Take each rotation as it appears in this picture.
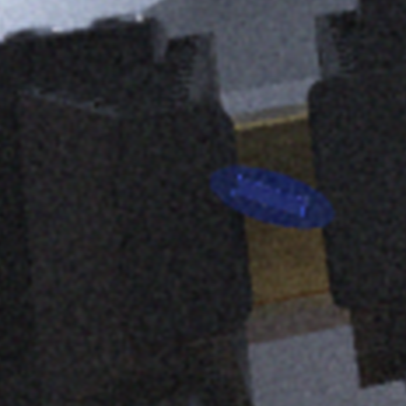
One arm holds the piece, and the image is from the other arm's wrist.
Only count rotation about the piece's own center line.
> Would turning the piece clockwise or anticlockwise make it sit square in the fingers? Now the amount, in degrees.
Anticlockwise, 28°
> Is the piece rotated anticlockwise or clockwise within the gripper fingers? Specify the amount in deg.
Clockwise, 28°
